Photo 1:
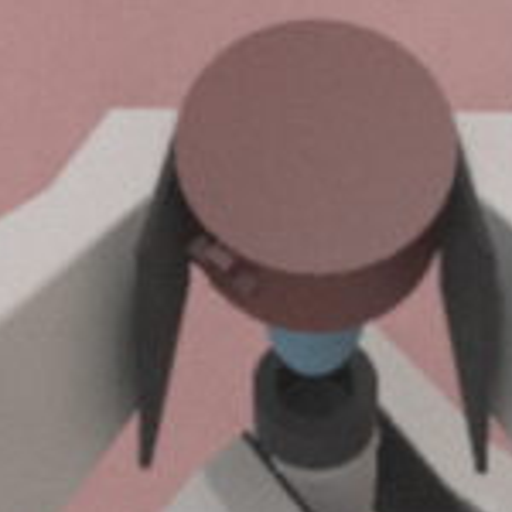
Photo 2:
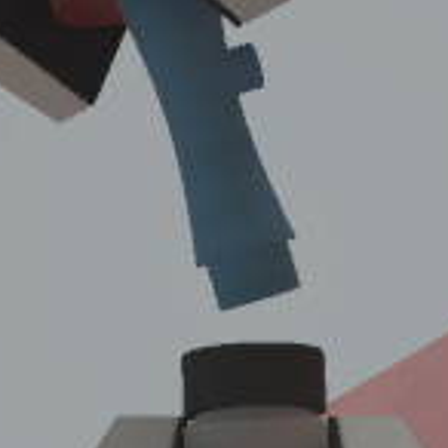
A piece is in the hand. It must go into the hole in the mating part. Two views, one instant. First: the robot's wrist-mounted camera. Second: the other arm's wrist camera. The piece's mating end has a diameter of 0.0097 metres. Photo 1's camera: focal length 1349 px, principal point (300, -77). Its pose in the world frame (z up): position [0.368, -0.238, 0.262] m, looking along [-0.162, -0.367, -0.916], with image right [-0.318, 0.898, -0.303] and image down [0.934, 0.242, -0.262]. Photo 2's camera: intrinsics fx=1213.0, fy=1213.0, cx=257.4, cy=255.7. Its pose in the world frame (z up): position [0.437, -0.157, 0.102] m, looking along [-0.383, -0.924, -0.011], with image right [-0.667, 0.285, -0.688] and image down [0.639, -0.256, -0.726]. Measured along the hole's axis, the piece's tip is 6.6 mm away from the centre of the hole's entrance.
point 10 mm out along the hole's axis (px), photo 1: (316, 328)
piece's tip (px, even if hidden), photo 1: (314, 335)

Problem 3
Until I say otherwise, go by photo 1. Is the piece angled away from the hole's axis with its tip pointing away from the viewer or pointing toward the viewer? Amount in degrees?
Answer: away, 20°

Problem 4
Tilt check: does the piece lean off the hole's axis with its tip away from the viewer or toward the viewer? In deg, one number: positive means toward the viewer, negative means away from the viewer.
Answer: -20
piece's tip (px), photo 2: (260, 299)
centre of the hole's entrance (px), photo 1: (315, 382)
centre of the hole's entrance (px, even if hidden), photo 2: (252, 355)

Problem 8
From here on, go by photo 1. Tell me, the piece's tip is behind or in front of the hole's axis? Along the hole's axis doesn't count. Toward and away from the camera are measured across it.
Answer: behind
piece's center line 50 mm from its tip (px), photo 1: (315, 149)
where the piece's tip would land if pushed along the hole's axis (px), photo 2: (262, 356)
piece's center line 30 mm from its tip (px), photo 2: (183, 47)
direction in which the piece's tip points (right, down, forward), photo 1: [0.01, 0.59, 0.81]
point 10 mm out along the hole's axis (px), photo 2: (249, 268)
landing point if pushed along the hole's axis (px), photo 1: (313, 370)

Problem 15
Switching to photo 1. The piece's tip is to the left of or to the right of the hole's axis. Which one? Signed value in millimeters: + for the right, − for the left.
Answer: -0.2

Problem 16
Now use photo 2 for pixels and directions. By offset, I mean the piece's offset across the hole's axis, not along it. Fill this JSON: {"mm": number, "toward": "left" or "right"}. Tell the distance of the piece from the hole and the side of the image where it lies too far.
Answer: {"mm": 1.1, "toward": "right"}
